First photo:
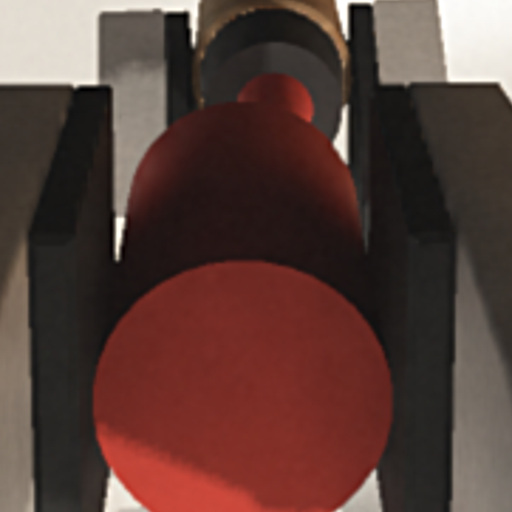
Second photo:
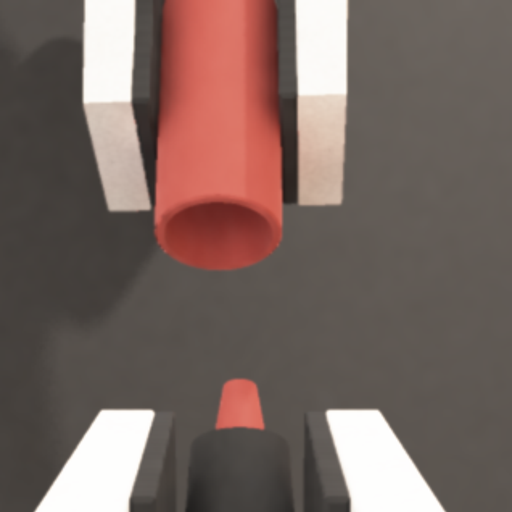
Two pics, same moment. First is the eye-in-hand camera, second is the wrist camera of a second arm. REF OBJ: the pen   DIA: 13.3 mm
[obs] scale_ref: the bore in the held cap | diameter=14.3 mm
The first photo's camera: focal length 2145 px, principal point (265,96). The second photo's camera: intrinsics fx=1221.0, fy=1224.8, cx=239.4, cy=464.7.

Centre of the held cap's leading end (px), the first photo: (242,211)
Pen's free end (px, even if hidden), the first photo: (275,134)
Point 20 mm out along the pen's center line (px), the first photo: (280,201)
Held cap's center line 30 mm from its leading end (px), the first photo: (242,355)
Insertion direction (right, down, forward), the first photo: [-0.01, -0.23, 0.97]
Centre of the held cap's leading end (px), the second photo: (218,235)
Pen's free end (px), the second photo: (239,387)
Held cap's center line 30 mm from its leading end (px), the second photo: (220,59)
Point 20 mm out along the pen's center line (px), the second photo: (239,251)
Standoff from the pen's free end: 22.6 mm
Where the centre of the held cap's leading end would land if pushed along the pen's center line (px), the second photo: (217,387)
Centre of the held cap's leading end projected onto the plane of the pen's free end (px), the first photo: (241,134)

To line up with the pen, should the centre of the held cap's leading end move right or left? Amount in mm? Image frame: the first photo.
Right, 2.8 mm

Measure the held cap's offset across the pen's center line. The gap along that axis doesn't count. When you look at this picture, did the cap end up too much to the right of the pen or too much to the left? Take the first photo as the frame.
left

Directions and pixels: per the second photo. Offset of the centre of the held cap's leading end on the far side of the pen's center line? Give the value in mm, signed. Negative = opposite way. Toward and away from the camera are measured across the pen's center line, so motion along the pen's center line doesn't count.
+0.1
